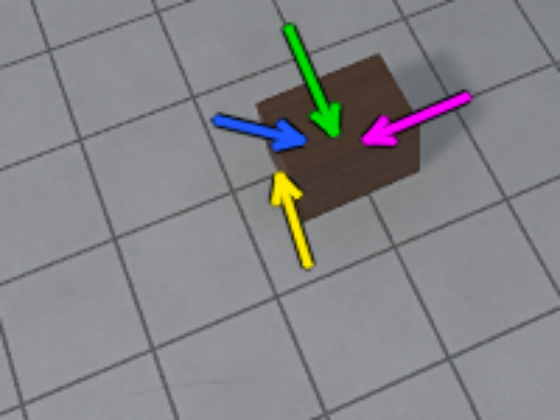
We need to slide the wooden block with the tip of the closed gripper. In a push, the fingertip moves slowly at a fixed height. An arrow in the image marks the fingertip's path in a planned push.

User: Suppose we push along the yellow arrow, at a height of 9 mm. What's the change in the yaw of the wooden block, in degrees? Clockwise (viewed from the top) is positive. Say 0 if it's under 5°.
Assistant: 39
